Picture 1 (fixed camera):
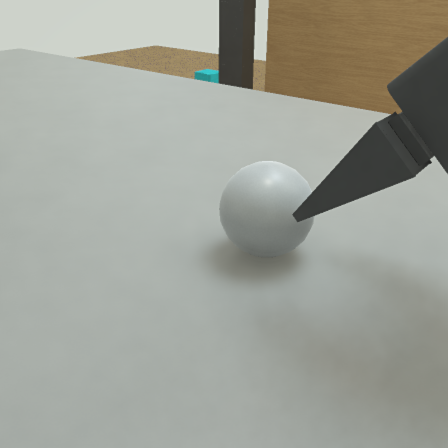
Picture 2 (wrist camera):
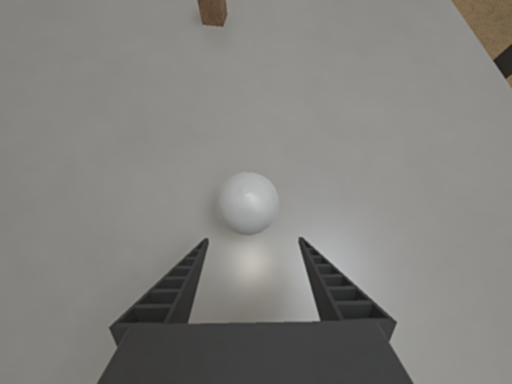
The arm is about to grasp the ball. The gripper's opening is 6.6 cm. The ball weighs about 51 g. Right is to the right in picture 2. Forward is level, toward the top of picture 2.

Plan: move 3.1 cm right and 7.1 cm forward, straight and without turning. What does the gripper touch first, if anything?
The ball

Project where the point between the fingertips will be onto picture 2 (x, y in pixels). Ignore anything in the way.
(289, 158)

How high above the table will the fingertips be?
4.2 cm

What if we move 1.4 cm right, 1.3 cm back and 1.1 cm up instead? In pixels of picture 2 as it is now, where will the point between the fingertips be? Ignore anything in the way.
(274, 257)

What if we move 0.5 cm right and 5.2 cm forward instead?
(260, 177)

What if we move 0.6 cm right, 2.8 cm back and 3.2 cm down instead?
(260, 281)

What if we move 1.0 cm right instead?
(267, 240)

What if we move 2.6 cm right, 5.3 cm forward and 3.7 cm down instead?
(279, 193)

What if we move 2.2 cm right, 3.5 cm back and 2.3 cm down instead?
(282, 291)

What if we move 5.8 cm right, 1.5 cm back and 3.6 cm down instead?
(320, 264)

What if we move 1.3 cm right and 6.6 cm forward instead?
(268, 162)
